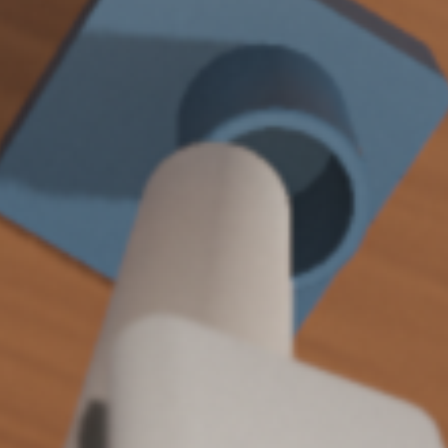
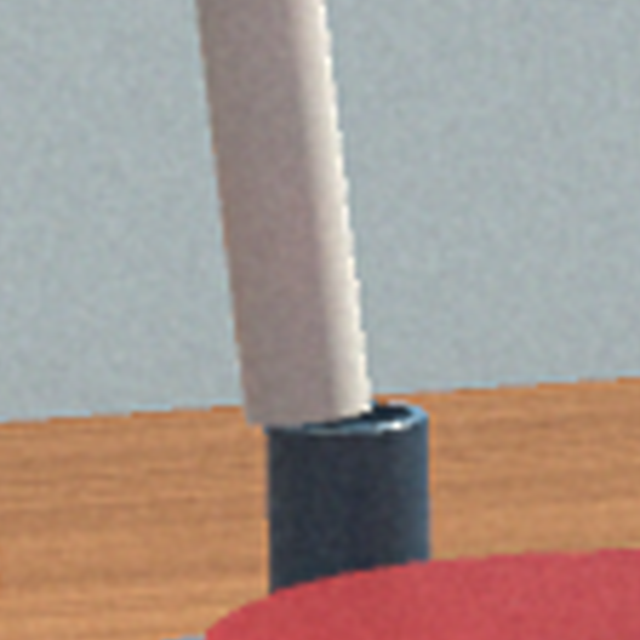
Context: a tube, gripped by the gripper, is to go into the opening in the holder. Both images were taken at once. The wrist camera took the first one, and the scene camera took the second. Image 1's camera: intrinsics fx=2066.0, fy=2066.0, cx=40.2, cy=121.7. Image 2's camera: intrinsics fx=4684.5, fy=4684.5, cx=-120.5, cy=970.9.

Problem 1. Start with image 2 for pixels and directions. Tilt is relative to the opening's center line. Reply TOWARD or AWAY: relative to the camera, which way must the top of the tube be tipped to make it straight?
TOWARD

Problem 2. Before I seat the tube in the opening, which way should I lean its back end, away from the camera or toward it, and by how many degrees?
Toward the camera, by 3 degrees.

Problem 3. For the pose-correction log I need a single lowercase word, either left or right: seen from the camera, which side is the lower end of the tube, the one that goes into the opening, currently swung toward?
right

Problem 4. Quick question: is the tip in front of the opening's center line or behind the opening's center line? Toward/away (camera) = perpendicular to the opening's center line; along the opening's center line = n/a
In front

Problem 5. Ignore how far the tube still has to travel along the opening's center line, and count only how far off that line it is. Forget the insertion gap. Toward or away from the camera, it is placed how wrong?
Too much toward the camera
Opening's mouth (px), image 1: (274, 203)
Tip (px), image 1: (214, 215)
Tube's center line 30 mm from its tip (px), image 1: (203, 289)
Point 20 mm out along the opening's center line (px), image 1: (283, 267)
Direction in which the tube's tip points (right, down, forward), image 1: [0.11, -0.17, 0.98]
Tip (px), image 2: (307, 415)
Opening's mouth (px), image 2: (345, 415)
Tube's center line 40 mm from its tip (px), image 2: (268, 80)
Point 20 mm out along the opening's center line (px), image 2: (341, 249)
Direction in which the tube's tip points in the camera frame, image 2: [0.14, 0.96, 0.23]
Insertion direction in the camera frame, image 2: [0.06, 0.96, 0.28]
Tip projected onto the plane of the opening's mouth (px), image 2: (308, 422)
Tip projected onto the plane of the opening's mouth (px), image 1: (214, 212)
